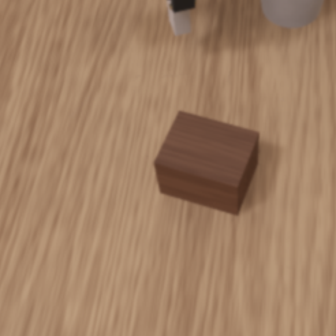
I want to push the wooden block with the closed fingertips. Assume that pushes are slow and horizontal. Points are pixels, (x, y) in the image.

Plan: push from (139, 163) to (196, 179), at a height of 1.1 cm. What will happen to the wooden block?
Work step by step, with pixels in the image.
In the image, it goes mostly right.
The center of mass is at (208, 163). Projected to the push's height, it's at (209, 170).
The push's line passes below the center of mass.
Pushing right, below the center of mass, turns it counterclockwise.
Answer: It slides, and turns counterclockwise by about 35° (seen from above).
